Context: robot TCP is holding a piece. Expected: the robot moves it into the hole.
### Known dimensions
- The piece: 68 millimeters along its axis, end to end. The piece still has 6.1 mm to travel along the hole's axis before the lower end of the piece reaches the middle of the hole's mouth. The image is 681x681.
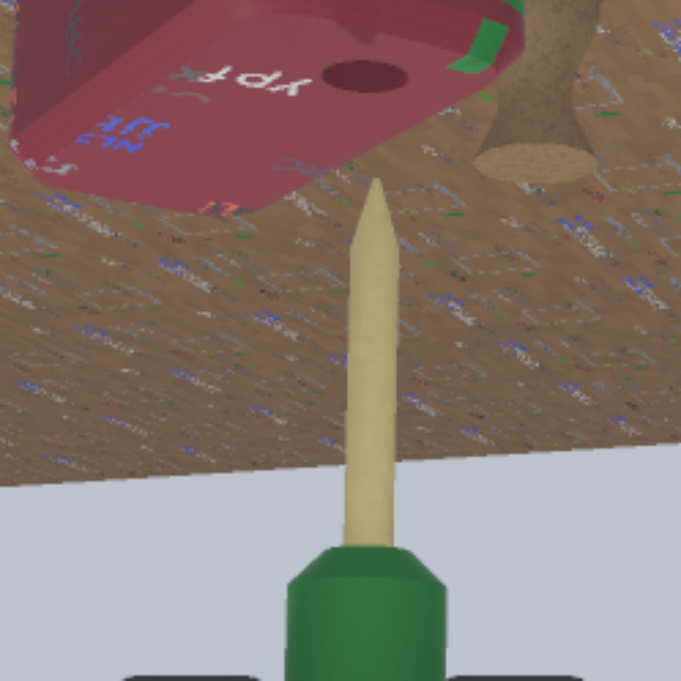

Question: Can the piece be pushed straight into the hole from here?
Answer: Yes. It's lined up and straight, so guide it straight in.
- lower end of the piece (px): (376, 179)
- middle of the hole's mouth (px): (365, 77)
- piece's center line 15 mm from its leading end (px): (370, 436)
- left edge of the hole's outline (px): (321, 75)
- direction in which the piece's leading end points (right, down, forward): [0.01, -0.99, 0.16]
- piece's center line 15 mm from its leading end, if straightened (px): (372, 436)
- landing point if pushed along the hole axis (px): (377, 77)
